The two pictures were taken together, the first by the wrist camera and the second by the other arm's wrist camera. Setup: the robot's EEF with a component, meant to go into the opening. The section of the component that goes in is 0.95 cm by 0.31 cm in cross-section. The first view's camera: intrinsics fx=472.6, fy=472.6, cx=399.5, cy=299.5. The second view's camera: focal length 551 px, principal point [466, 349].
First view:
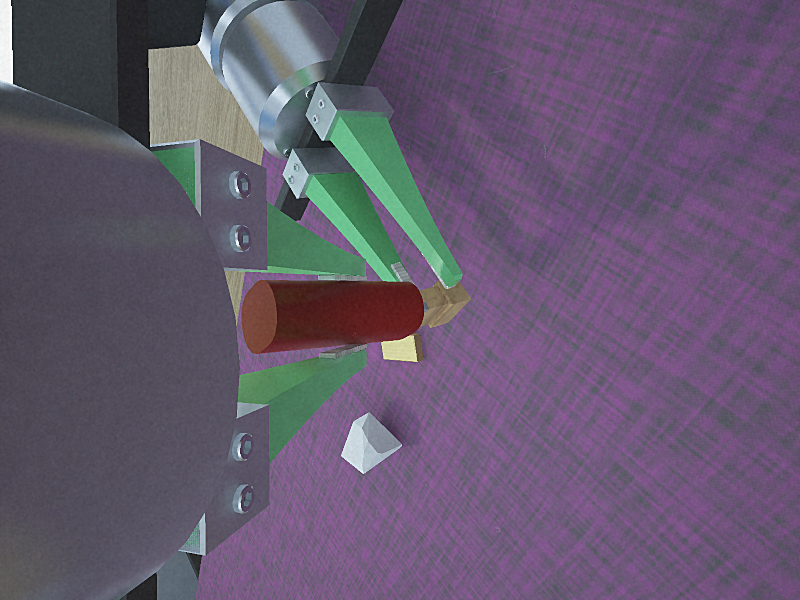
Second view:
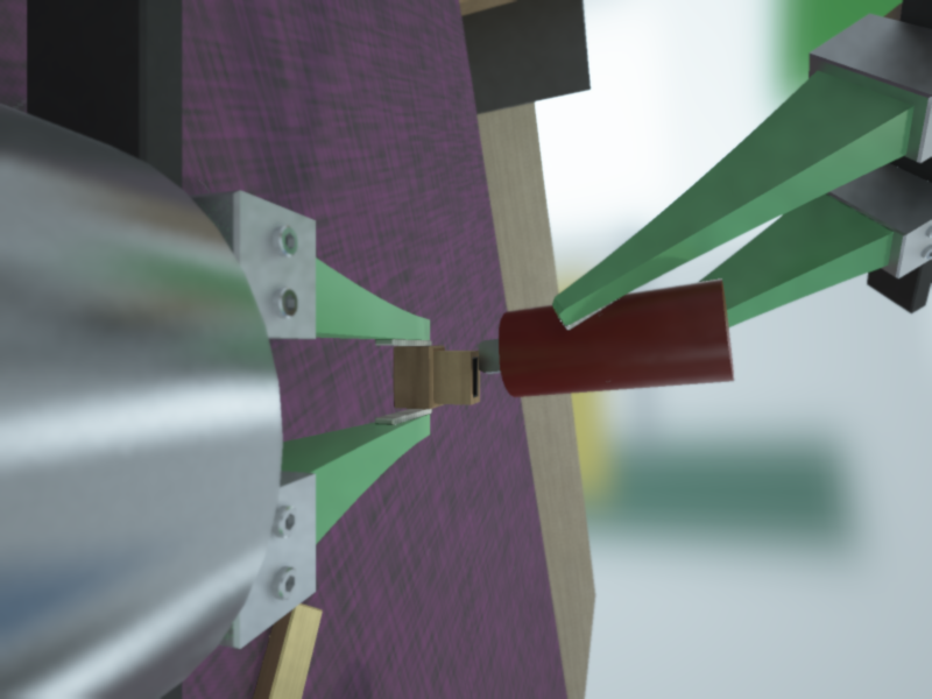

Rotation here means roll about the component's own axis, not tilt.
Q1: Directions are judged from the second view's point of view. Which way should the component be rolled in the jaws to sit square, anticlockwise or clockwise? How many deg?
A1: 24° clockwise

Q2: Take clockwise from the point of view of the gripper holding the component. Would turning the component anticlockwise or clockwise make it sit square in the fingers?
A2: clockwise

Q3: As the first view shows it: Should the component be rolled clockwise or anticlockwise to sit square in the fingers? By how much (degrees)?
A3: 24° clockwise

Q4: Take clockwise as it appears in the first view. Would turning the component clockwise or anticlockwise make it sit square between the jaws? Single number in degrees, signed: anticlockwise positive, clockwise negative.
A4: -24
